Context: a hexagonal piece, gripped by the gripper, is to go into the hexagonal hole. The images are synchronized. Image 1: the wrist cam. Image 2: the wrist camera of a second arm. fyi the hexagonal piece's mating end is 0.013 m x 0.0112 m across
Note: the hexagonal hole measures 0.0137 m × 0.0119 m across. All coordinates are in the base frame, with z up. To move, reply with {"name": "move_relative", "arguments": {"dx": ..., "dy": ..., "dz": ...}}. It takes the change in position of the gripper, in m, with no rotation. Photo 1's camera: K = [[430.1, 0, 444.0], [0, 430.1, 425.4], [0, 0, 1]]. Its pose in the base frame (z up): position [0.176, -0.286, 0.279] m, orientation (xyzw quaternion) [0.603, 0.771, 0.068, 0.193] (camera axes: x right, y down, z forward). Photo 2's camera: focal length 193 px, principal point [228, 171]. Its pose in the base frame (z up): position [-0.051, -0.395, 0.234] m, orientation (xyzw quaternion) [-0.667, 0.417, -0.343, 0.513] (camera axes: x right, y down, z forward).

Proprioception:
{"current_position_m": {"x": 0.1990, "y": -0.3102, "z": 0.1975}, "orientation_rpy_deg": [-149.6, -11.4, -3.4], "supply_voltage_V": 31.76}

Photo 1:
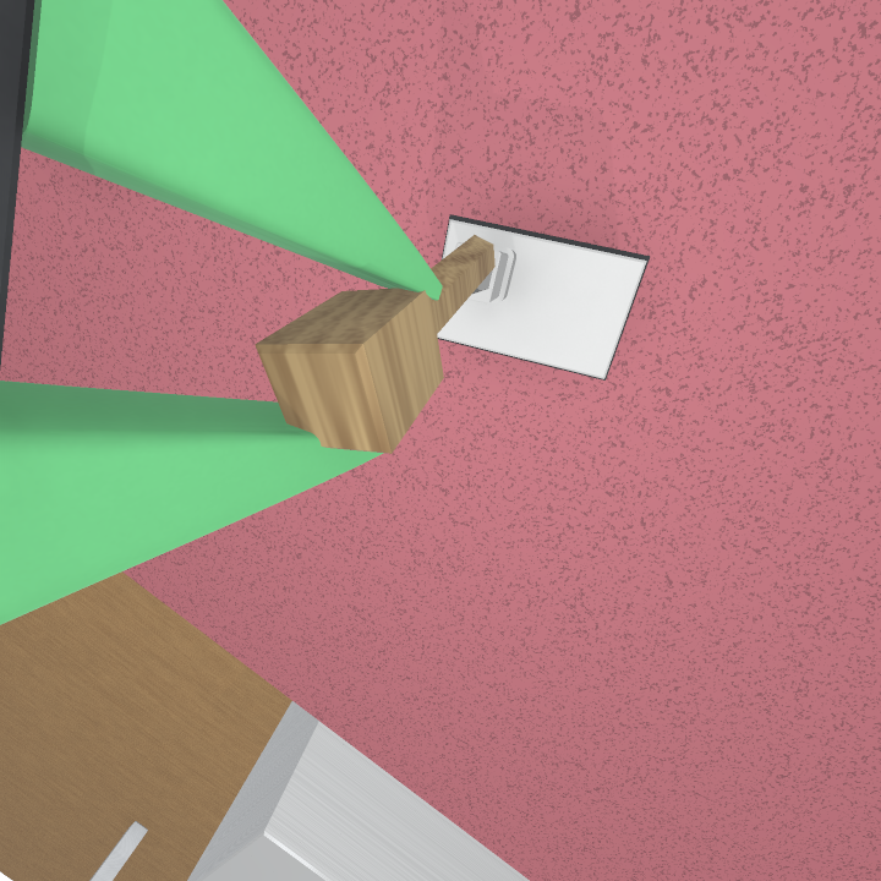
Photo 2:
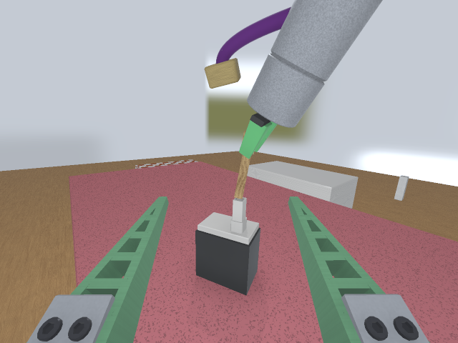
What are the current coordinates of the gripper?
{"x": 0.1990, "y": -0.3102, "z": 0.1975}
